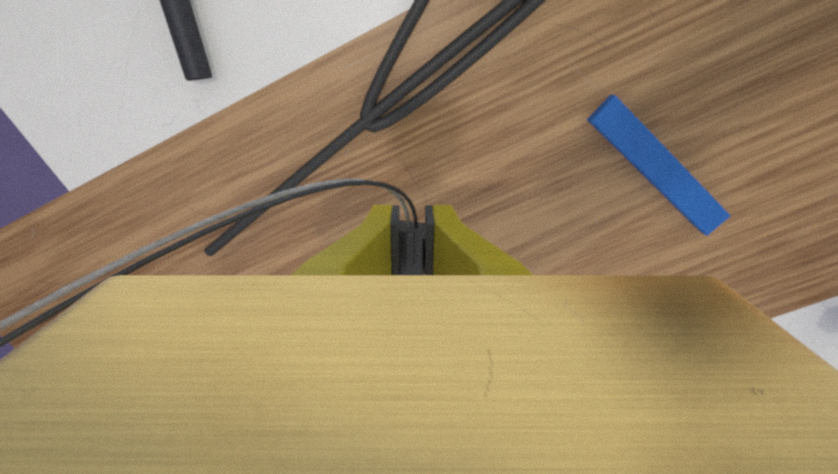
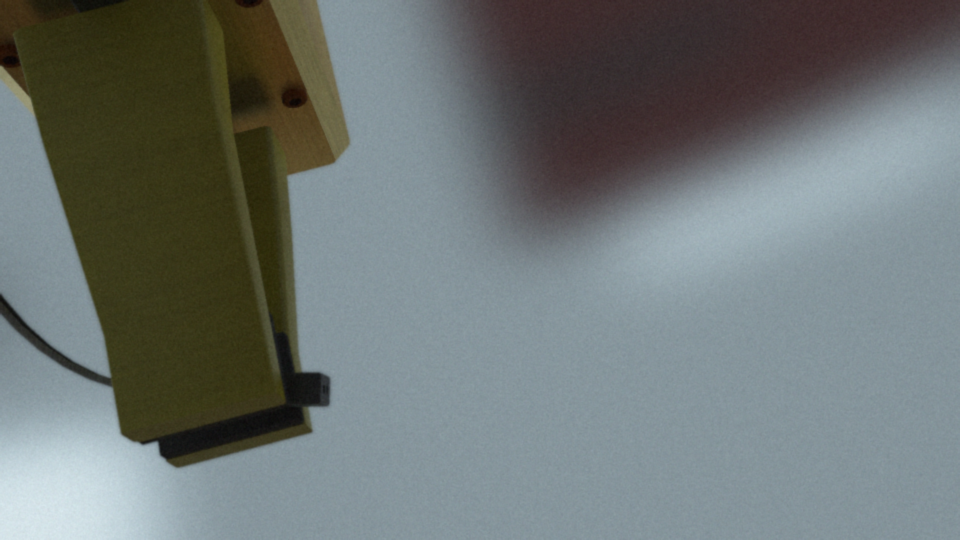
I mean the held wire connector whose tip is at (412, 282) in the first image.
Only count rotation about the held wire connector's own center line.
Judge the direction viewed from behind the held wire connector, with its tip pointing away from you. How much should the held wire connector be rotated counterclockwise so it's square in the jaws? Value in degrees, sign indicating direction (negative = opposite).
11

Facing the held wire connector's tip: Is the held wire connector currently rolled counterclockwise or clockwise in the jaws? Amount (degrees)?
11° counterclockwise
